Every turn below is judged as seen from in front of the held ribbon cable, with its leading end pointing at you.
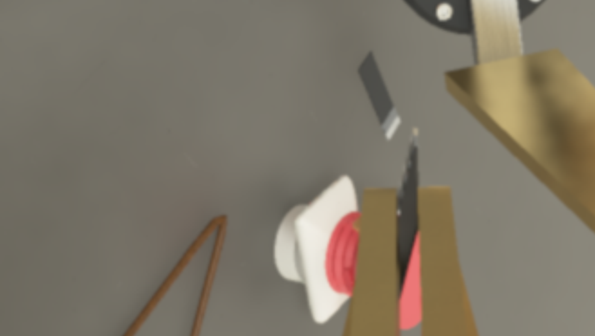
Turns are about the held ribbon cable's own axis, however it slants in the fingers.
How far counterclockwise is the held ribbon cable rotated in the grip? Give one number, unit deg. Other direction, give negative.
+14
